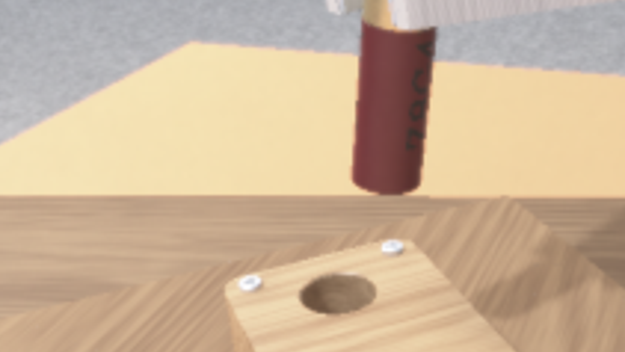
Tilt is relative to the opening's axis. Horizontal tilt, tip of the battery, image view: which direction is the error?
Left

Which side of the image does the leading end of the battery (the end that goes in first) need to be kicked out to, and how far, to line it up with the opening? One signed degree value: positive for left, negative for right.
-8.2°

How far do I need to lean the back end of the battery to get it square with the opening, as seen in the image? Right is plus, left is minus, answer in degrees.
-8.2°

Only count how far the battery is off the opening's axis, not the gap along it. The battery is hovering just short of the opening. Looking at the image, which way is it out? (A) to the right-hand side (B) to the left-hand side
A

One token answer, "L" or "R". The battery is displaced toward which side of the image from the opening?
R

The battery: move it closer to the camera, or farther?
Closer

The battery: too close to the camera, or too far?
Too far

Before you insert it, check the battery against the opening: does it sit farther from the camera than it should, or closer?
Farther
